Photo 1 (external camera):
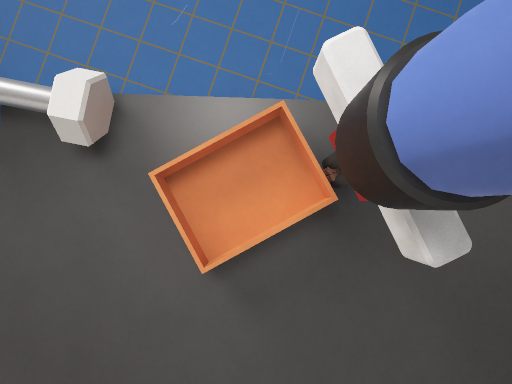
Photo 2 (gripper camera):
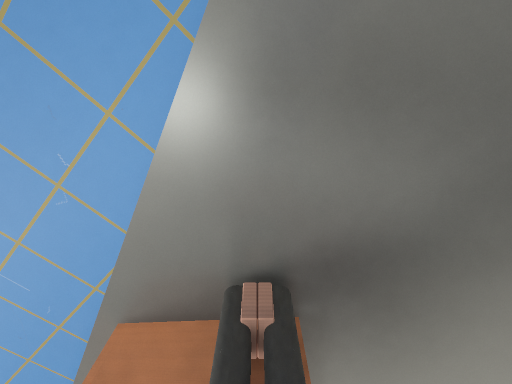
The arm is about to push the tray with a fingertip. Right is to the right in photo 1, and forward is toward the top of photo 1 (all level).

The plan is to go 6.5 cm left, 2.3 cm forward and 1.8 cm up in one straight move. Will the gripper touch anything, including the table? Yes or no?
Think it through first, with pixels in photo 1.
Path of the gripper's tip: [337, 170] to [270, 143]
Height above the table: 0.6 cm to 2.4 cm
After 1.0 cm, a finger hits the tray at [322, 176].
Answer: Yes
